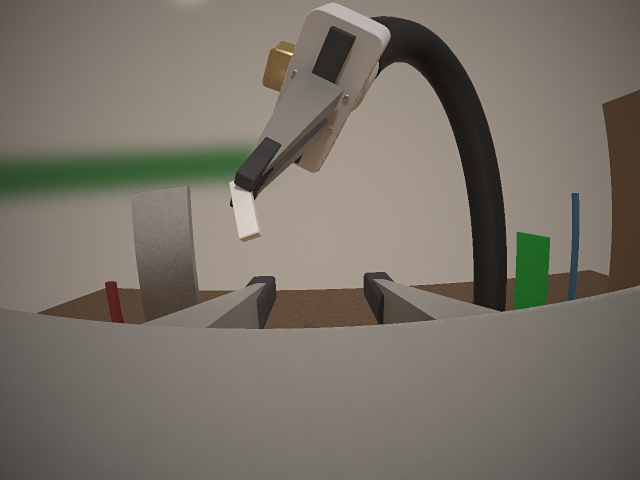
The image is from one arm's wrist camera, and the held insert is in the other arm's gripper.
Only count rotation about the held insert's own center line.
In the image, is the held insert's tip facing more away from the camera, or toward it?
Toward
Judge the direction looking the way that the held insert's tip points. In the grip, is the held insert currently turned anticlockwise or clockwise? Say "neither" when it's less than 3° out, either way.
Clockwise
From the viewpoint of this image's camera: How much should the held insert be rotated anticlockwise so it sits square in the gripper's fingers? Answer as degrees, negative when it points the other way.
-30
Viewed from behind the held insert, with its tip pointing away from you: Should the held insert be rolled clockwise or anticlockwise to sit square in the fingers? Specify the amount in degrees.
Anticlockwise, 30°
